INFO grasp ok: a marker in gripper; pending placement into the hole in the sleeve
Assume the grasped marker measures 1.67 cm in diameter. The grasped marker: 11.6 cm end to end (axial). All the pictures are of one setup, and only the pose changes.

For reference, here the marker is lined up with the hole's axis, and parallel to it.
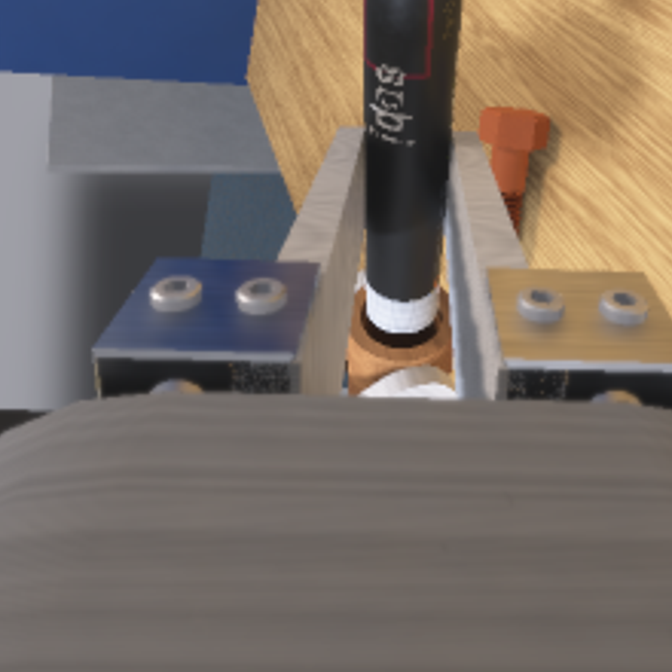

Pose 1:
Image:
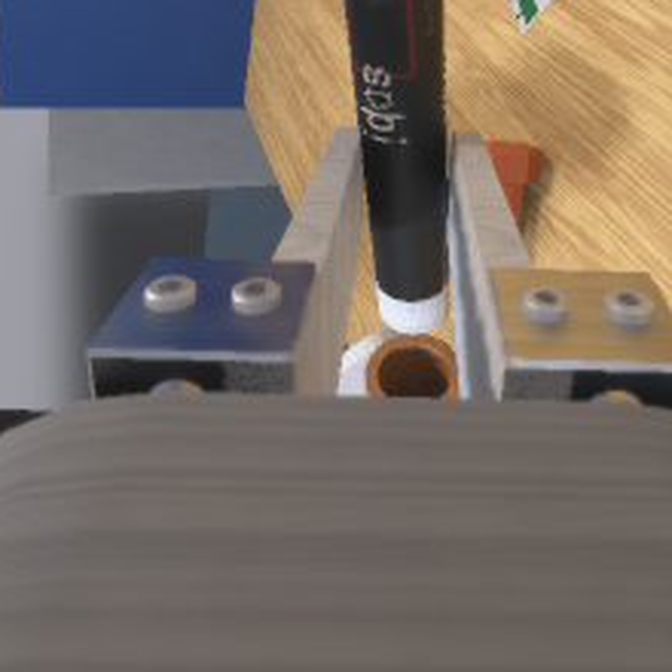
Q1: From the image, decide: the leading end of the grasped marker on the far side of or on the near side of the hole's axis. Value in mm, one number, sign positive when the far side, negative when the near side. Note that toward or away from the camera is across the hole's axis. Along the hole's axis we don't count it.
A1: -3
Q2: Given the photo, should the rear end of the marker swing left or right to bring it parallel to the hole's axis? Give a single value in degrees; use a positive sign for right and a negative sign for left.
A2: 3
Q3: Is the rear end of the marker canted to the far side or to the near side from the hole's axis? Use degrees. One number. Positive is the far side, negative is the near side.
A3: 0
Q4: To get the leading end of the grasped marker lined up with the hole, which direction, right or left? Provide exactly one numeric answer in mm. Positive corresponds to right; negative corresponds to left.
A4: 0
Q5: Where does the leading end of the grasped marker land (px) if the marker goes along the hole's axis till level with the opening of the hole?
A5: [415, 385]
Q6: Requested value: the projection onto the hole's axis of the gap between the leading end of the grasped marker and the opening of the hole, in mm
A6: 30

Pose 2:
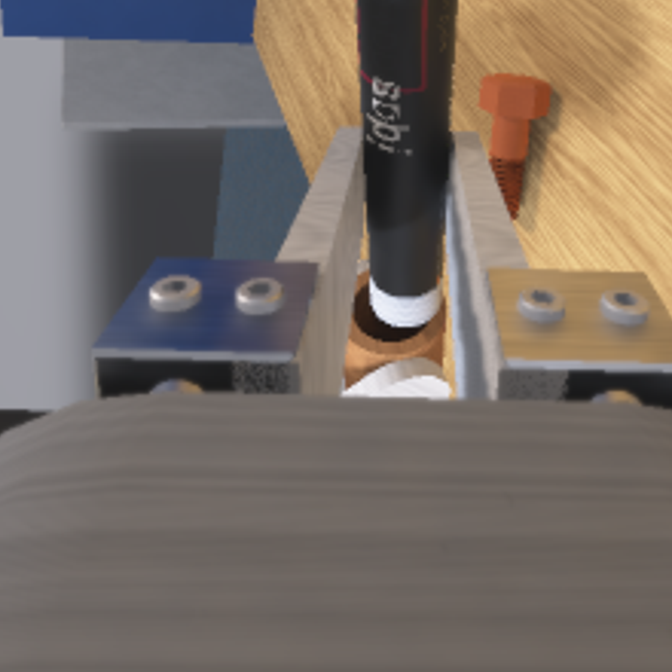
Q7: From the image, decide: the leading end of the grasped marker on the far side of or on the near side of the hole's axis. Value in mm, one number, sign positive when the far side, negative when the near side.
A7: 0
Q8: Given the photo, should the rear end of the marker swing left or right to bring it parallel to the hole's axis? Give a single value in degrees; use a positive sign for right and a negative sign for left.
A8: 0
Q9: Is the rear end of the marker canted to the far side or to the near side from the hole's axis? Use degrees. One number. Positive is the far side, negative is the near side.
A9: 0
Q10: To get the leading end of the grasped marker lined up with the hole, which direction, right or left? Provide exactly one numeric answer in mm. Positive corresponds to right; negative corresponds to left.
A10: -3
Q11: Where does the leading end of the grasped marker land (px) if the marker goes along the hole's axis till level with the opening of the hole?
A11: [406, 307]
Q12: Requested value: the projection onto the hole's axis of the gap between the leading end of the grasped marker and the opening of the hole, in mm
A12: 3

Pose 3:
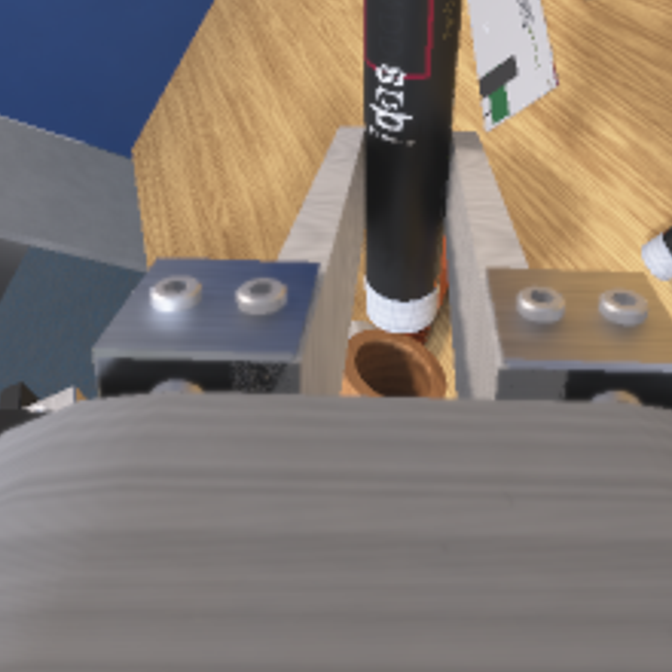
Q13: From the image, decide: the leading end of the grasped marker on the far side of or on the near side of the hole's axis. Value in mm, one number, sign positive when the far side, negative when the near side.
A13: 6
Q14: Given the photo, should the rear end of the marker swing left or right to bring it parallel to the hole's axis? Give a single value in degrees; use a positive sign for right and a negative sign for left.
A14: 14
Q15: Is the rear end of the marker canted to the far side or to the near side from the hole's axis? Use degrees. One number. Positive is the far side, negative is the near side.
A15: -17
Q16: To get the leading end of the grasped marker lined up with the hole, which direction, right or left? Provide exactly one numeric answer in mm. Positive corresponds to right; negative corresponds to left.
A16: 4
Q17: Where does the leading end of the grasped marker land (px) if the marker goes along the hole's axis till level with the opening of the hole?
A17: [384, 346]
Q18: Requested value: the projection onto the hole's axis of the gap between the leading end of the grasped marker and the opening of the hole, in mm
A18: 12

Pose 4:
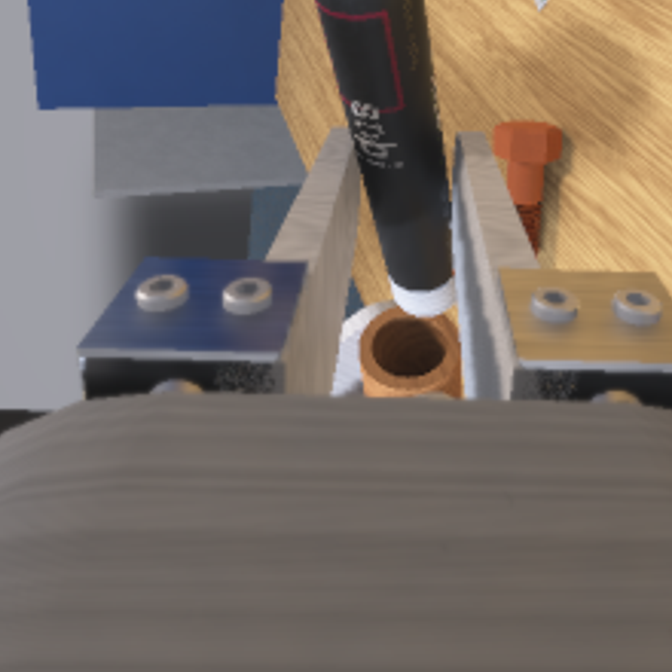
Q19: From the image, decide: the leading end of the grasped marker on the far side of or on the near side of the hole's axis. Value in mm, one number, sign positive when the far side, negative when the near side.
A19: 2
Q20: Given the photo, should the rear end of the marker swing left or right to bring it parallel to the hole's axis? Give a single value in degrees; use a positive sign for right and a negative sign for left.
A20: 4
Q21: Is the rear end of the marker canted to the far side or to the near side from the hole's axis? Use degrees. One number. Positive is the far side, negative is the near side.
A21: -10
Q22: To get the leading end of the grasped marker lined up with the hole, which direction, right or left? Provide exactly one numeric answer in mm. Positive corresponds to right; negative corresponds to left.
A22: -5
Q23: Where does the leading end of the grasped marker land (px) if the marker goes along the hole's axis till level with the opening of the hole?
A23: [430, 335]
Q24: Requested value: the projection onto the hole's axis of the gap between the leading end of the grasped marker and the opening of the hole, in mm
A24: 18
